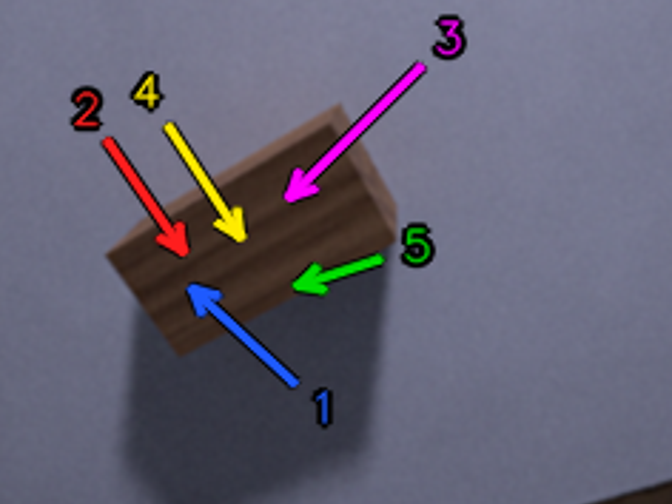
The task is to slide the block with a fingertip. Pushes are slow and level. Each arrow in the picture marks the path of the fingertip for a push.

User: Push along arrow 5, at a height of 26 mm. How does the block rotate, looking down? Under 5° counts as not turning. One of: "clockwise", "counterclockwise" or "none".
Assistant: none
